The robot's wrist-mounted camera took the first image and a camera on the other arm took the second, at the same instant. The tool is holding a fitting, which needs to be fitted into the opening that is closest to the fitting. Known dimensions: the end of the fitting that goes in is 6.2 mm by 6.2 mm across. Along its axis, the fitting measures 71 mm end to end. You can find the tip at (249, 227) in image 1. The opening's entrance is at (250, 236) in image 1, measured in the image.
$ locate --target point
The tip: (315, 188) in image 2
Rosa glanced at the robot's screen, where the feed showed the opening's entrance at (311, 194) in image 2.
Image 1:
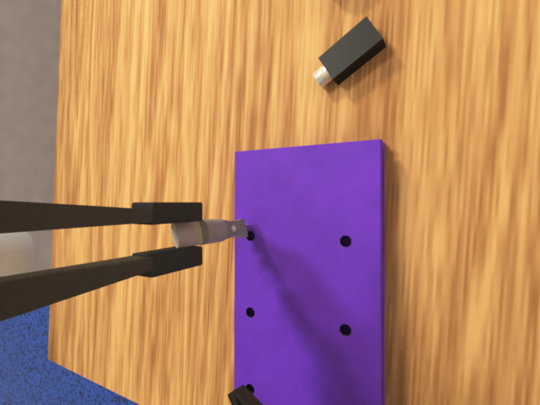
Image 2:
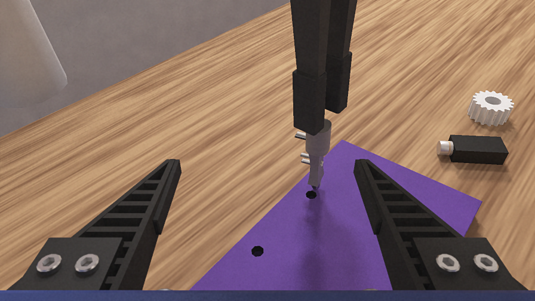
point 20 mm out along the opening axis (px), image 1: (234, 238)
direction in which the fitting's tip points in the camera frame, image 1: [0.47, 0.02, 0.88]
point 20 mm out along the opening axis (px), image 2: (311, 173)
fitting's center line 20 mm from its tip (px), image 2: (316, 167)
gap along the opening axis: 0 mm
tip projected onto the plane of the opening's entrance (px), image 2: (315, 188)
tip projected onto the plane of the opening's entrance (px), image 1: (249, 227)
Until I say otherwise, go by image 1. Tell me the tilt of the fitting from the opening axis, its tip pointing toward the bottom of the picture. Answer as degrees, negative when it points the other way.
1
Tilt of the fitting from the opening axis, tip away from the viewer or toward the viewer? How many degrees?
0°
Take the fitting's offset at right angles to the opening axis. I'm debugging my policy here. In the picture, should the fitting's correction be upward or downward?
Downward
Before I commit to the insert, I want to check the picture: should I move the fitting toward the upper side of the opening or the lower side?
Move it toward the lower side in the picture.
